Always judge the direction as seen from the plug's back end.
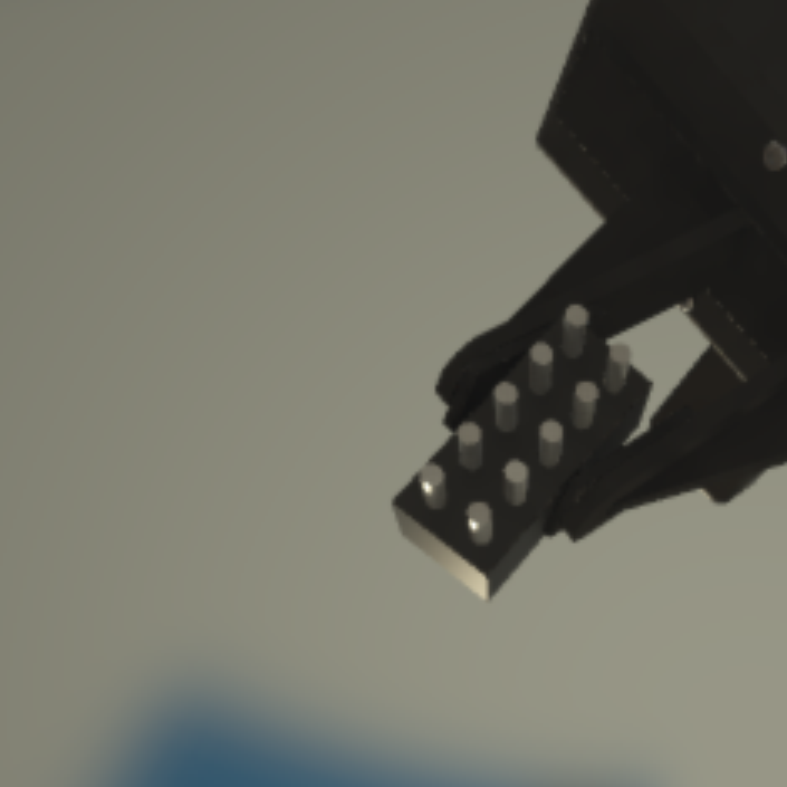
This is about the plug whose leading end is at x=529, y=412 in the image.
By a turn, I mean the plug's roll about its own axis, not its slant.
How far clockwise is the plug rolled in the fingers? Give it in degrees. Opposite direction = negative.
+9
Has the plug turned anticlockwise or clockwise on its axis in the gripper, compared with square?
clockwise
